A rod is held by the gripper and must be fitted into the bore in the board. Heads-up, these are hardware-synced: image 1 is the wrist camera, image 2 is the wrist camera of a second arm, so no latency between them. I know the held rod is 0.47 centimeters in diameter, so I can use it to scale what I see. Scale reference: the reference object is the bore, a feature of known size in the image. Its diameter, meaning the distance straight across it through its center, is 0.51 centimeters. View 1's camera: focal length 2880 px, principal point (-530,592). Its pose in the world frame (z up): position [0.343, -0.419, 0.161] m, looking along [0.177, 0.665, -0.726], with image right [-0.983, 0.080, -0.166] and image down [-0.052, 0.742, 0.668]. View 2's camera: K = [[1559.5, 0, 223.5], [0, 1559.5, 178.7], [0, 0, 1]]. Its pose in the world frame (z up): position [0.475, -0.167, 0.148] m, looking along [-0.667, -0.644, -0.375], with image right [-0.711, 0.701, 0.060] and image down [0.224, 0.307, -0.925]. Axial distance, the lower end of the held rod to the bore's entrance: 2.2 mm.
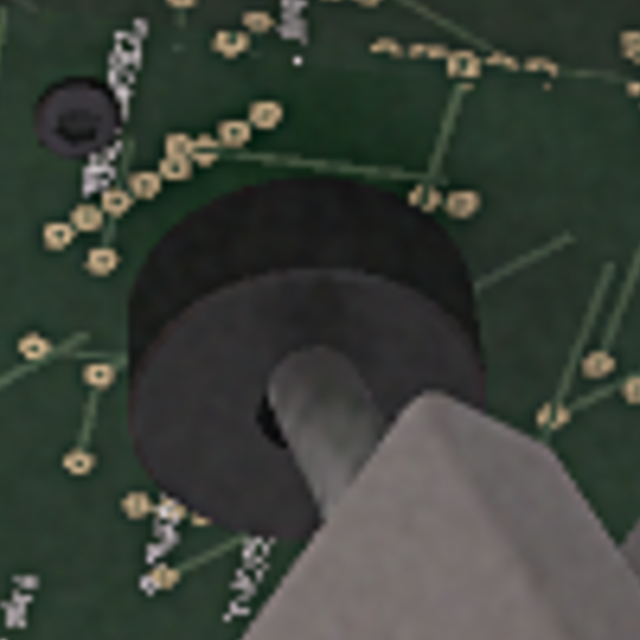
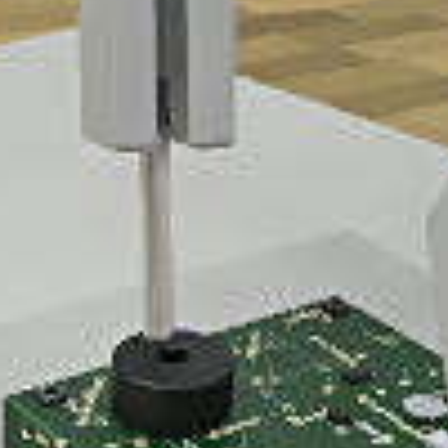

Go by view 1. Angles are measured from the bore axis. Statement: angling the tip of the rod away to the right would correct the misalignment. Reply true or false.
true

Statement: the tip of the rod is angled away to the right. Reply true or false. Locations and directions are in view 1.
false

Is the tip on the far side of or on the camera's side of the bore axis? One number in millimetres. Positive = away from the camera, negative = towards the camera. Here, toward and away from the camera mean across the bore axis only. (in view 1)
-3.6

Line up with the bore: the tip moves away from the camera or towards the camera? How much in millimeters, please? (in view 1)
away, 3.6 mm

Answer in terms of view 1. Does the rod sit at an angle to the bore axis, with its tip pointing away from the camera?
yes

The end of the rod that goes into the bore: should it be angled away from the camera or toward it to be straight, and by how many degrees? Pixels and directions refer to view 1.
Toward the camera, 12.6°

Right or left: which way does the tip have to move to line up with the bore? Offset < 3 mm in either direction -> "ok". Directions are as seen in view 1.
ok

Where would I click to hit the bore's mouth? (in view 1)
(305,414)

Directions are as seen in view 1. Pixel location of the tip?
(313,387)

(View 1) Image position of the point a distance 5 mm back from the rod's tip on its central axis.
(333,427)

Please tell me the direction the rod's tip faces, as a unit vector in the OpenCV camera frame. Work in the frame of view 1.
[0.05, -0.47, 0.88]

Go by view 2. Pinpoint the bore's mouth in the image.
(173,356)

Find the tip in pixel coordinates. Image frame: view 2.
(157,334)

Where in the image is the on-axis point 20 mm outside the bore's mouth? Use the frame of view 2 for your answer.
(179,237)

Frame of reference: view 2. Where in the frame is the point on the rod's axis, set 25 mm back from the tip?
(154,173)

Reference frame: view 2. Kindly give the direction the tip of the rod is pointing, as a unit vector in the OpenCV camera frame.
[0.01, 0.99, 0.12]

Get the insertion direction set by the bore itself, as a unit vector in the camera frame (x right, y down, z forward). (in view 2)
[-0.06, 0.93, 0.37]

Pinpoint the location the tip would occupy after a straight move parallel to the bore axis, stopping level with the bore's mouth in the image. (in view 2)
(157,347)

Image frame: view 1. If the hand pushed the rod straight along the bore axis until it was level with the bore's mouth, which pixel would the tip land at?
(311,362)
